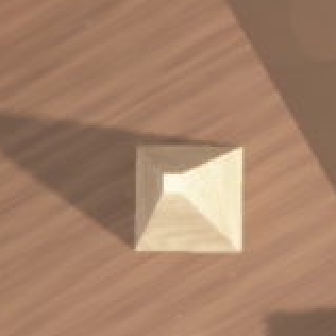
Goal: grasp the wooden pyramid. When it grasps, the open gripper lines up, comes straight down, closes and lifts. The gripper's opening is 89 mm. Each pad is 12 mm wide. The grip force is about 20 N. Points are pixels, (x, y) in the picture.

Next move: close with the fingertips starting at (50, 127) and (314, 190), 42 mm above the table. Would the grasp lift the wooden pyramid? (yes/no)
yes
